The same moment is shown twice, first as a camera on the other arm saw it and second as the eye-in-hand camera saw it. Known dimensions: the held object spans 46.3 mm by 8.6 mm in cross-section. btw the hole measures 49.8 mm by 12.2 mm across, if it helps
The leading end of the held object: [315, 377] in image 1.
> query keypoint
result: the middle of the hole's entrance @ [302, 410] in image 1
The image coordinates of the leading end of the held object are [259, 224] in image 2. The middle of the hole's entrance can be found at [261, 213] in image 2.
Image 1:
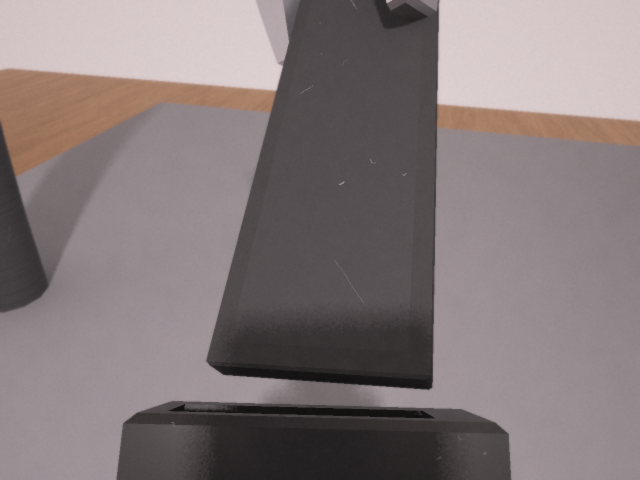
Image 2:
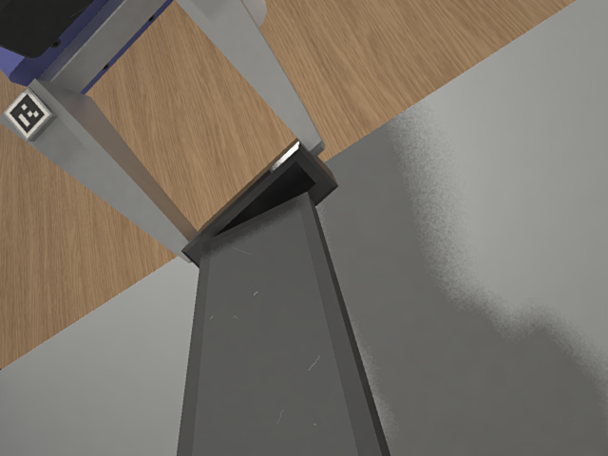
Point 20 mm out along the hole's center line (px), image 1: [306, 308]
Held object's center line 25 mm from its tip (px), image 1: [331, 269]
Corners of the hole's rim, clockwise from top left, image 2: [207, 242], [295, 161], [316, 183], [228, 263]
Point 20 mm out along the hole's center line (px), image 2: [256, 225]
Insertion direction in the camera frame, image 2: [-0.02, -0.26, 0.97]
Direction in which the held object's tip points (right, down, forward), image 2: [-0.13, -0.52, 0.84]
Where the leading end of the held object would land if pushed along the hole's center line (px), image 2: [260, 220]
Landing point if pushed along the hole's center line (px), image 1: [314, 410]

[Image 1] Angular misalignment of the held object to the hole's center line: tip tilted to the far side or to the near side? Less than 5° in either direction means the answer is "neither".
Near side

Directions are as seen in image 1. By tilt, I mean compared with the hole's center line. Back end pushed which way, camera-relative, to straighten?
Toward the camera.

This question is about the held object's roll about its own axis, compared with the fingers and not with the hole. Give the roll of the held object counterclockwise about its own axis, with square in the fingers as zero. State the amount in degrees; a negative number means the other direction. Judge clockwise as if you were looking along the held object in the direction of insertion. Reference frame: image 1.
26

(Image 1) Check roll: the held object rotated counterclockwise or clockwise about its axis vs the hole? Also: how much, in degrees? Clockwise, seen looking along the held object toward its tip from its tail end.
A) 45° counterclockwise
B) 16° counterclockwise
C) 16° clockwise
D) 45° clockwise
C

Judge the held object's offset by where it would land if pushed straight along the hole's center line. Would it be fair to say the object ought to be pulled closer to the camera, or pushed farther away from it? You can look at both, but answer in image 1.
pulled

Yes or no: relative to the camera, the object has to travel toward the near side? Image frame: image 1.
Yes

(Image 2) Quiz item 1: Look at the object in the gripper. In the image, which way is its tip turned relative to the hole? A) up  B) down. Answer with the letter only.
A

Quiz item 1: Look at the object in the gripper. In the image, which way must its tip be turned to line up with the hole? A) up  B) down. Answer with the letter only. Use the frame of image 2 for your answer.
B

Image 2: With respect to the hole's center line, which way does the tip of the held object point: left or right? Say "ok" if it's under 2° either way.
Left

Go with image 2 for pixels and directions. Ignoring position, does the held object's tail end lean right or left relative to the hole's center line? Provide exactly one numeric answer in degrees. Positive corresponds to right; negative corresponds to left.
7
